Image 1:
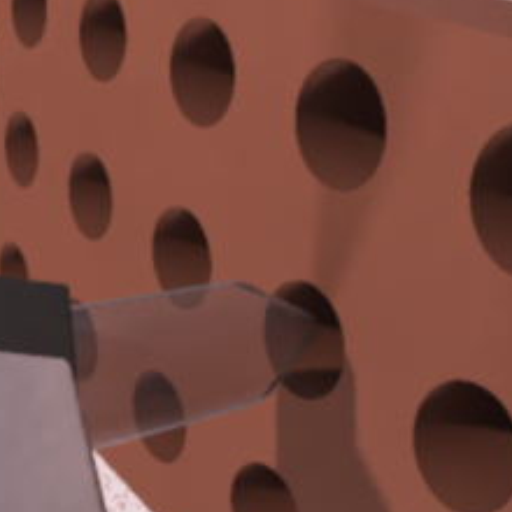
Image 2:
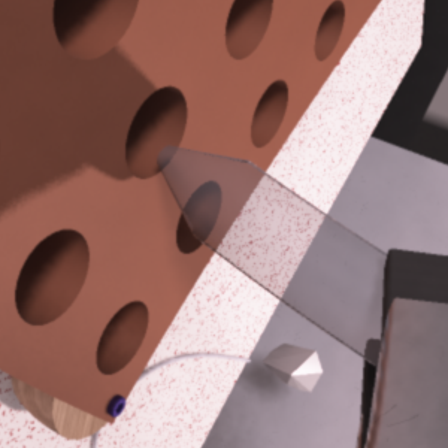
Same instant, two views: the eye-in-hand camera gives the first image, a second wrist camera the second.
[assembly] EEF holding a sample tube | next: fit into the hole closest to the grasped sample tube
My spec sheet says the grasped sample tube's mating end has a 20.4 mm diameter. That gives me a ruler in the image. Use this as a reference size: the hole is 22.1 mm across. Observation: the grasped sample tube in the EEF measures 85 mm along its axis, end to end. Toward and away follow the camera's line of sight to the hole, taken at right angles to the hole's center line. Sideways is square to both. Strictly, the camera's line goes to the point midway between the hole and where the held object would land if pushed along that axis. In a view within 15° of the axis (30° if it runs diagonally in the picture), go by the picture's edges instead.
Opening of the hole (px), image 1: [302, 340]
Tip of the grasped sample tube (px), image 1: [306, 326]
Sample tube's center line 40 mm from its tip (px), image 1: [136, 366]
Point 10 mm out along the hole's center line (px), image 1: [259, 351]
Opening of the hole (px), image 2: [157, 133]
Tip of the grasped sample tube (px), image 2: [164, 155]
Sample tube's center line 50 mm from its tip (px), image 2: [343, 284]
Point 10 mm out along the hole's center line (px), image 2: [192, 148]
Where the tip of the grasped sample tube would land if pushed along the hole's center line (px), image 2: [157, 152]
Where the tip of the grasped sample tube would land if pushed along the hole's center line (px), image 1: [315, 323]

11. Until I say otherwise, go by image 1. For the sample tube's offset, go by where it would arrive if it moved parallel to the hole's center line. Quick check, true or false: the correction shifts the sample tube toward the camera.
False

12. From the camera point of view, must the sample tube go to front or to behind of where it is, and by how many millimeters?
To behind, 4 mm

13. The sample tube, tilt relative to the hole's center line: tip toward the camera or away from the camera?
Away

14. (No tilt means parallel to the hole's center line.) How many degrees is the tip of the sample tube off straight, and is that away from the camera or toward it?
11°, away from the camera
